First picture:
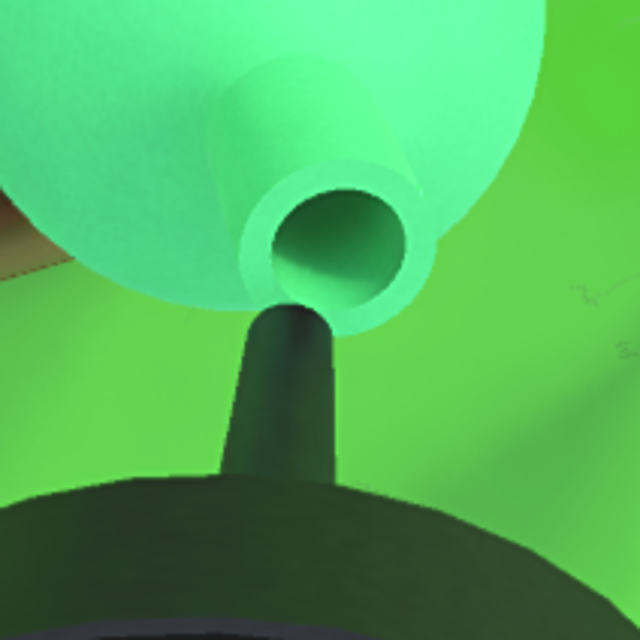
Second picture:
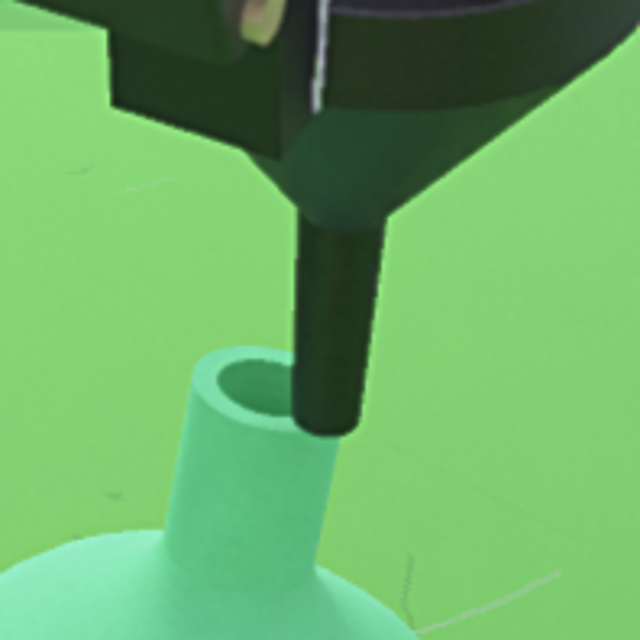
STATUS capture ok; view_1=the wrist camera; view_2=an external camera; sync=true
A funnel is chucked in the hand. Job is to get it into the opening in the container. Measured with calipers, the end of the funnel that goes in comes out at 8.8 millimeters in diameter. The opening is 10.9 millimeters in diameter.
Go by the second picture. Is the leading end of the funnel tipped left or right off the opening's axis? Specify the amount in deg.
right, 5°
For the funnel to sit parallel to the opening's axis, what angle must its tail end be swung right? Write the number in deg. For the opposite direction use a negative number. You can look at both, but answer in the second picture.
5
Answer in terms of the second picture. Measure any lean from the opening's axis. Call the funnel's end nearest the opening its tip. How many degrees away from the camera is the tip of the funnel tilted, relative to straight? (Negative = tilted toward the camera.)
11°
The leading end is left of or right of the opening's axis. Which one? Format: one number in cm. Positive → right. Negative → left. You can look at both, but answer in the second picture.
0.59
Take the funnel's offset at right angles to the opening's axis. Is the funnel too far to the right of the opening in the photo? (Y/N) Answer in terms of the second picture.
Y
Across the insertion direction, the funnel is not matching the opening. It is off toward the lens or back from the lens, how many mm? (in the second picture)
Toward the lens, 5.5 mm.
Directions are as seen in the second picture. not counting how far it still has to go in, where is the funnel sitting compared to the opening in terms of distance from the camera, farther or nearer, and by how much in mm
nearer, 5.5 mm
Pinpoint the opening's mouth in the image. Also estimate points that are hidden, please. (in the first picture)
(339, 251)
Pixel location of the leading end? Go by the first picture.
(290, 341)
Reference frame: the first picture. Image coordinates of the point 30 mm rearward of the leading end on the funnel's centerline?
(269, 564)
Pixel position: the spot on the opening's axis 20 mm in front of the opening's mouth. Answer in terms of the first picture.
(393, 388)
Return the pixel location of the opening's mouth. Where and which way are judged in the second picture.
(269, 387)
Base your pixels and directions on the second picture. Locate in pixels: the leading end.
(325, 414)
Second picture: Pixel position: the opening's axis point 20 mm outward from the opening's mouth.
(302, 218)
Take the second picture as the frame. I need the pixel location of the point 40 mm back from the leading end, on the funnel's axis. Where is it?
(351, 99)
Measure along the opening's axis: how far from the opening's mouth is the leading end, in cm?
0.17 cm
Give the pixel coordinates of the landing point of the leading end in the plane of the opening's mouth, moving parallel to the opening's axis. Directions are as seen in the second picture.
(322, 428)
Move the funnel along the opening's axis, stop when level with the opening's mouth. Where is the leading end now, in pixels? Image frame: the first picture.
(286, 330)
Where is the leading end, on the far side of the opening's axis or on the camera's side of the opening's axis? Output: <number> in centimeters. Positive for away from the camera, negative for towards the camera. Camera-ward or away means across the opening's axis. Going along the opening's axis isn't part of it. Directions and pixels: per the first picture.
0.54
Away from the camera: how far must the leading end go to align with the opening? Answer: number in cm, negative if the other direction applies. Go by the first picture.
-0.54
